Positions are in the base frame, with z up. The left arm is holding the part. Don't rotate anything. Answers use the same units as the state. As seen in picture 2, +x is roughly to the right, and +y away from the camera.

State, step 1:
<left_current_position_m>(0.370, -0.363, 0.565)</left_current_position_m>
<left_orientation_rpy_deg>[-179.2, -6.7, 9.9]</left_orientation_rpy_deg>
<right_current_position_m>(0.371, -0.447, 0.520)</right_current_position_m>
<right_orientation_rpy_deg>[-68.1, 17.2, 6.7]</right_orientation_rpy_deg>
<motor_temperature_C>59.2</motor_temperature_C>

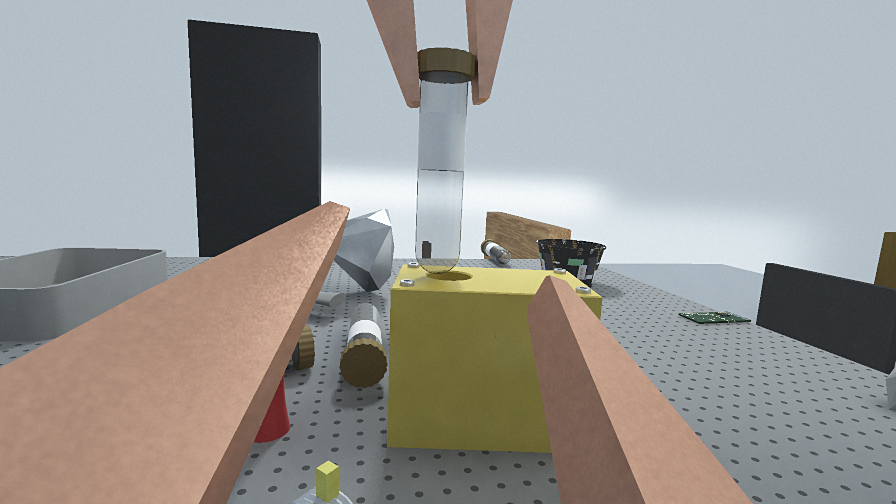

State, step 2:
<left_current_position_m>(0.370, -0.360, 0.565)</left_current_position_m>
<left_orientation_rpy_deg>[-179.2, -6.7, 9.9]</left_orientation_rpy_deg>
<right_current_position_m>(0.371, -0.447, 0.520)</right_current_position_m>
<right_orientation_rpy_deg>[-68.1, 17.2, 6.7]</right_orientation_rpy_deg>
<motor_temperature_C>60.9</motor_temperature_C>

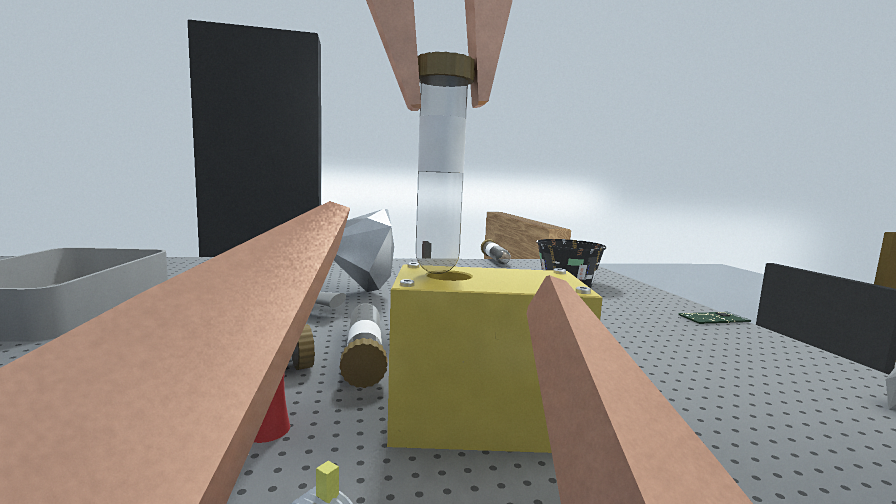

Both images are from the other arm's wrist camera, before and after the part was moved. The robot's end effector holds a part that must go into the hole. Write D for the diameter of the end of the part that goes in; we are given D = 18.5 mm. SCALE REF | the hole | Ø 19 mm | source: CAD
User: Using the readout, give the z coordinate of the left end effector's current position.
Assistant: 0.565

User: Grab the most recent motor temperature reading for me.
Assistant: 60.9 C
